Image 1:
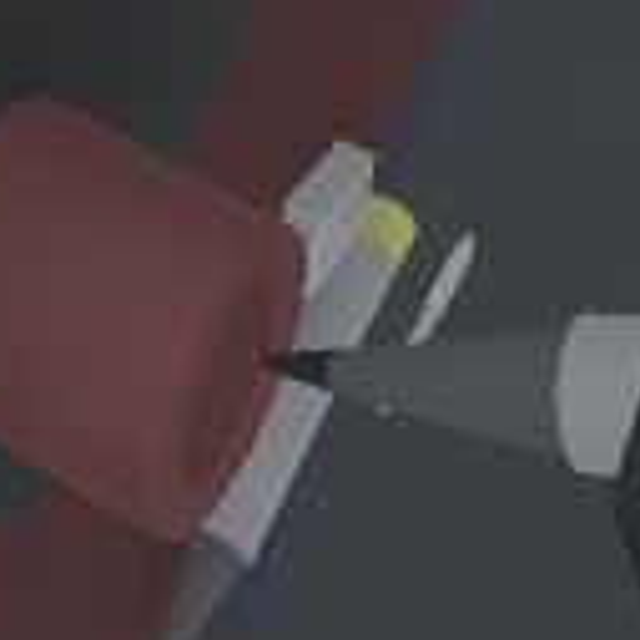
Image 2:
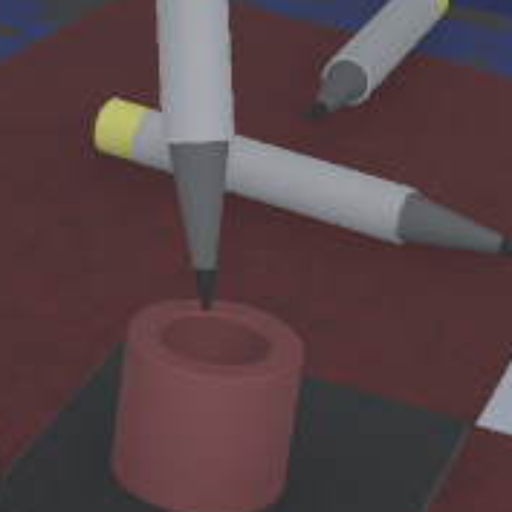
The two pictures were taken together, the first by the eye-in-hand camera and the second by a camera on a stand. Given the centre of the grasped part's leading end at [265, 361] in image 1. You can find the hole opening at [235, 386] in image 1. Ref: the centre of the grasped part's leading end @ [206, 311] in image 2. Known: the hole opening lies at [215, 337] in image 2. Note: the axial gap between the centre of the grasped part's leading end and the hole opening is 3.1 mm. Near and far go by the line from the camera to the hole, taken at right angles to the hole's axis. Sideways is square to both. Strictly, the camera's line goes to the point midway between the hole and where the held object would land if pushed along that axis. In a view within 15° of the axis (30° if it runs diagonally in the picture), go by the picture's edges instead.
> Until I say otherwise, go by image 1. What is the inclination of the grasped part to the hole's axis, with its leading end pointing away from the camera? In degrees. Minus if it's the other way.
19
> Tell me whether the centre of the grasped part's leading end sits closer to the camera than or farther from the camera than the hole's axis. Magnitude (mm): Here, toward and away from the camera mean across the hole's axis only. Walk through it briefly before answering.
Image 1: leading end at [265, 361], hole at [235, 386]
Image 2: leading end at [206, 311], hole at [215, 337]
Let g be the gap along the axis, d the offset away from image 1's camera, and s the offset downward in image 1
s ≈ -3.8 mm
In image 1 it looks 1.8 mm out along the axis: 0.96 g + 0.26 d = 1.8
In image 2 it looks -2.7 mm across the axis (right is positive): 0.92 d - 0.4 s = -2.7
Solving: g = 3.1 mm, d = -4.6 mm
So: 4.6 mm closer
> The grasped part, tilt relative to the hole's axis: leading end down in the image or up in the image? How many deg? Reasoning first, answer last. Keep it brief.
Leading end at [265, 361]
30 mm back along its center line: [533, 389]
If it were straight, that would be at [535, 485]
The difference has a component of 83.5 px up in the image
At about 10.0 px/mm, that's 83.5 / 10.0 = 8.4 mm
Its rear end leans asin(8.4 / 30) = 16° that way, so its leading end points down in the image
So: 16 degrees down
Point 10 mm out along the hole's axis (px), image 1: [319, 428]
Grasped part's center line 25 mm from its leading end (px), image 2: [201, 191]
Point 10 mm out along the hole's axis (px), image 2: [221, 294]
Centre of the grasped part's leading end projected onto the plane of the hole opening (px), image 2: [204, 324]
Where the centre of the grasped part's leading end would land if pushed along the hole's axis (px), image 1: [238, 348]
